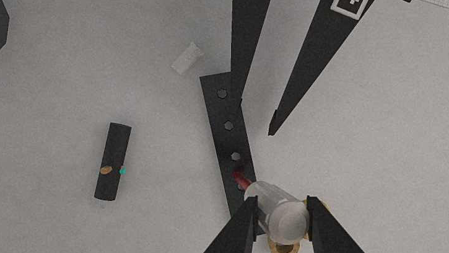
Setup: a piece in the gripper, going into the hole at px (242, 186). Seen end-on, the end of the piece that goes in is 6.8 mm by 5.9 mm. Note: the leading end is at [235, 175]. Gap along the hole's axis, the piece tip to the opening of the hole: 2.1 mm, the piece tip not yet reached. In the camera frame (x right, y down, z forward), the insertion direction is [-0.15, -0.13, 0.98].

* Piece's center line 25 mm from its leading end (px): [241, 180]
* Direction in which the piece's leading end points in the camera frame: [-0.32, -0.09, 0.94]
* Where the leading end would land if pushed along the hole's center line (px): [235, 174]
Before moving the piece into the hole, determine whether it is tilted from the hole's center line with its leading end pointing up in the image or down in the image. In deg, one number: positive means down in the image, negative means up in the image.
+2
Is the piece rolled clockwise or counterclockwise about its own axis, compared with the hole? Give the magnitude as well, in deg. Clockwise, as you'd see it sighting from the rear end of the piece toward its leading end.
Unclear from this view: probably between 14° clockwise and 14° counterclockwise. I'd look again from closer, or from another side.
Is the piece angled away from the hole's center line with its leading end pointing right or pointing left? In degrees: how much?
10° left
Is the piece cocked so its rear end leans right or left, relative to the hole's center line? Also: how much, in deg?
10° right
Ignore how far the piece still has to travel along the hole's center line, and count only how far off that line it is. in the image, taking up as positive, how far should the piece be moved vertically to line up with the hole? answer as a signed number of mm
-9.9 mm
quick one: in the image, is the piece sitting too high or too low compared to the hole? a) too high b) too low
a
